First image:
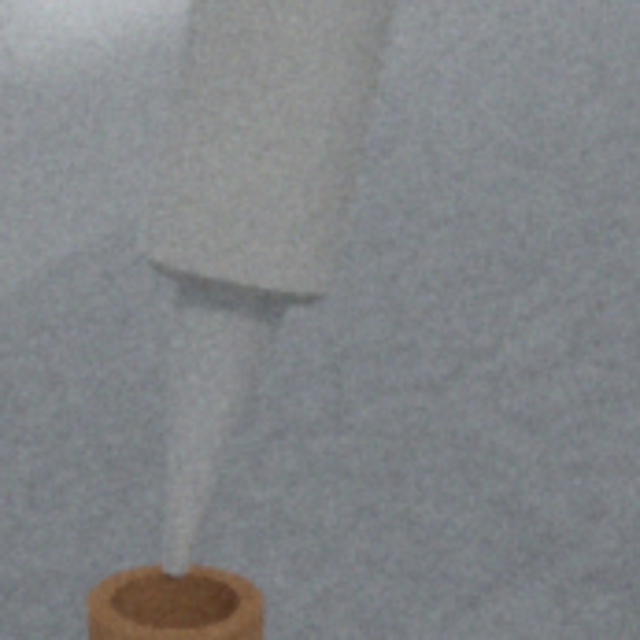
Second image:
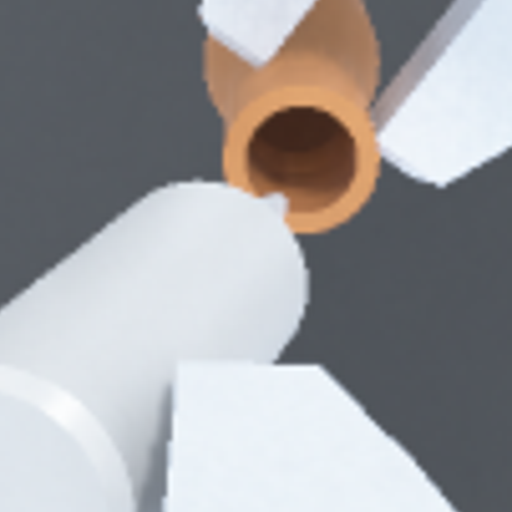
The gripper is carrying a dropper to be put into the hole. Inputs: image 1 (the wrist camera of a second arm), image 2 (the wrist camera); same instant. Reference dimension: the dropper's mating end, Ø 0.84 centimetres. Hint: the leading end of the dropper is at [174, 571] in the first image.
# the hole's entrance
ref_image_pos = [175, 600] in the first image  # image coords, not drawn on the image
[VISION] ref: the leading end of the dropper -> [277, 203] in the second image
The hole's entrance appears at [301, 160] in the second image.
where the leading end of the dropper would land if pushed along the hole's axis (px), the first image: [174, 575]
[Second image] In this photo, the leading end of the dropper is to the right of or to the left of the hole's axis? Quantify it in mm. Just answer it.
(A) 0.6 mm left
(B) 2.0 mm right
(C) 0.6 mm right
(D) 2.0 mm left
D
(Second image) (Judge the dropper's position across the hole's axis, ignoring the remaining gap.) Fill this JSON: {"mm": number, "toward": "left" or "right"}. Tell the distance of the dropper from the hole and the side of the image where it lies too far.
{"mm": 2.0, "toward": "left"}
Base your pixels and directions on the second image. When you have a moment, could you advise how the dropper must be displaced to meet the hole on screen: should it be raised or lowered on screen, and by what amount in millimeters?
Raised, 3.6 mm
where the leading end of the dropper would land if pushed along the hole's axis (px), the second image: [277, 202]
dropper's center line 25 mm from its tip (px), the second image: [196, 288]
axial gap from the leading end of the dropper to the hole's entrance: 0.3 mm
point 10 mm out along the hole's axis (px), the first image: [172, 469]
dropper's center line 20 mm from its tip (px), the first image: [228, 307]
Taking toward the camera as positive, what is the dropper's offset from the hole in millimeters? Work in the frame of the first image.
-4.1 mm
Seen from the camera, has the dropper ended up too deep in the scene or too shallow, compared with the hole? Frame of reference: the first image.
Too deep
